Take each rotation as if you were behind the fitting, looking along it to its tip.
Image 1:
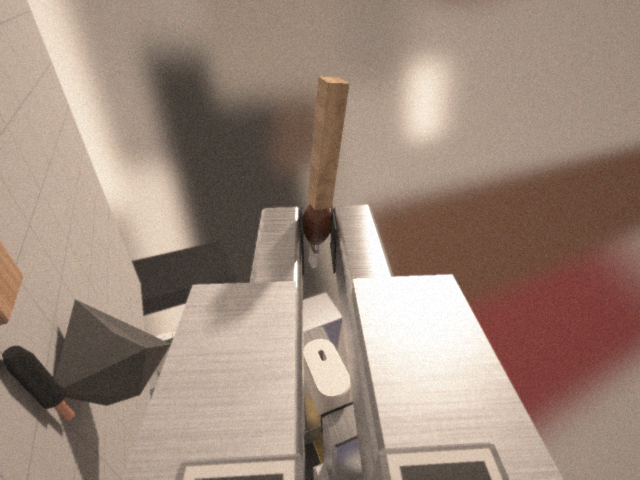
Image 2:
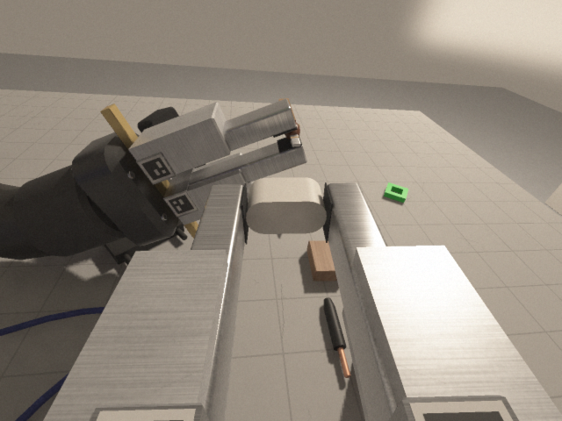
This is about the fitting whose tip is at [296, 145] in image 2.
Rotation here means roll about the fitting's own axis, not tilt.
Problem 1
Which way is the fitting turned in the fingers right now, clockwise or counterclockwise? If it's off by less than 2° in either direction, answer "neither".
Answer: Counterclockwise
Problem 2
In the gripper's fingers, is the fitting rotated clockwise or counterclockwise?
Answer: Counterclockwise
